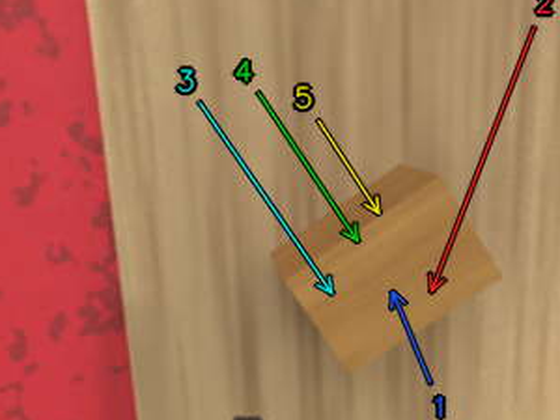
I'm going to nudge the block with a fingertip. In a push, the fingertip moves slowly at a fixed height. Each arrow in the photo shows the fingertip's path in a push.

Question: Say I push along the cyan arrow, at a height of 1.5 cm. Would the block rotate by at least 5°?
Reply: Yes

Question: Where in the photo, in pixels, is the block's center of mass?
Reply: (376, 264)
